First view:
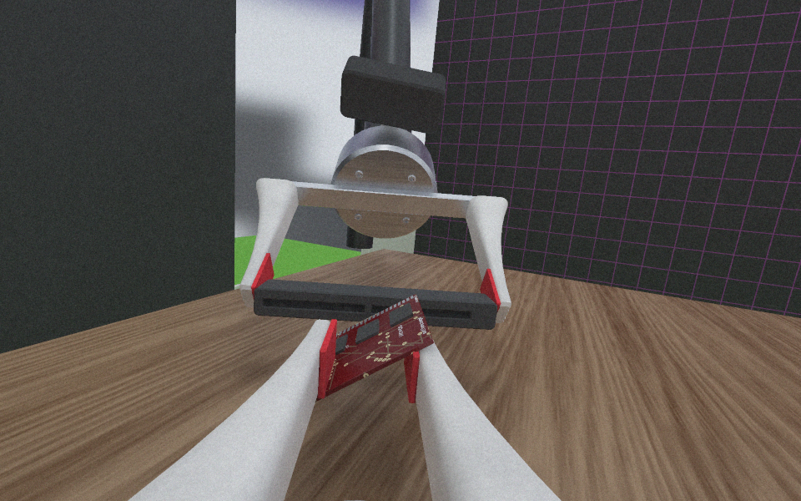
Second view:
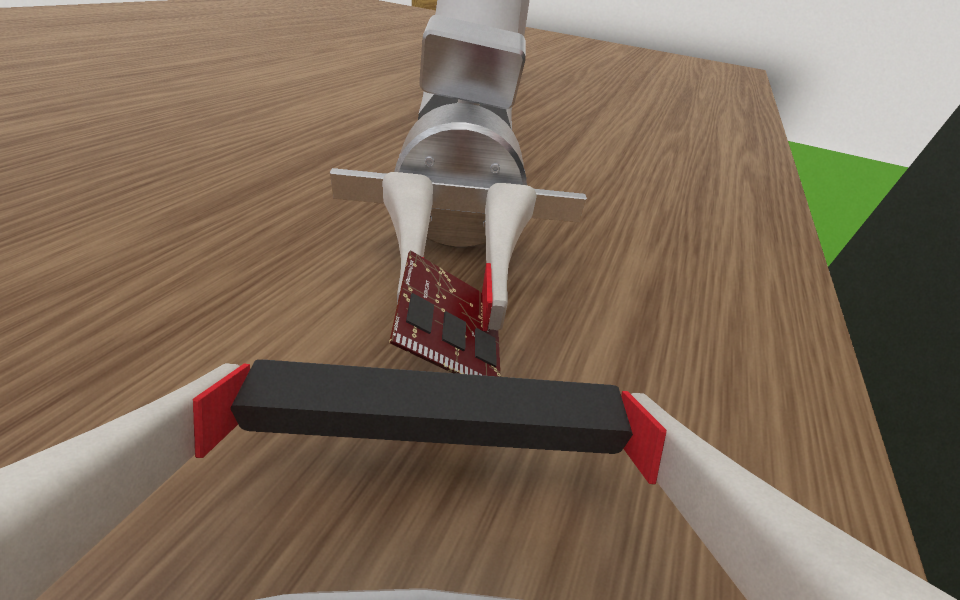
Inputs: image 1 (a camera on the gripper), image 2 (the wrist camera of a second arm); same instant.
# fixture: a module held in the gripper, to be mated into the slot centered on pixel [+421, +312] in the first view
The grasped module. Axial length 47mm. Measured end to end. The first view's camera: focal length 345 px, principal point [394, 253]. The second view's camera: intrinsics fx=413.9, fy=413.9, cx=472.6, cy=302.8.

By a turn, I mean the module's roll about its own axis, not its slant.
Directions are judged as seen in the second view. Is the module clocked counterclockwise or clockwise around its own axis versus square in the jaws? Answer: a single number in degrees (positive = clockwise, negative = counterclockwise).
+32
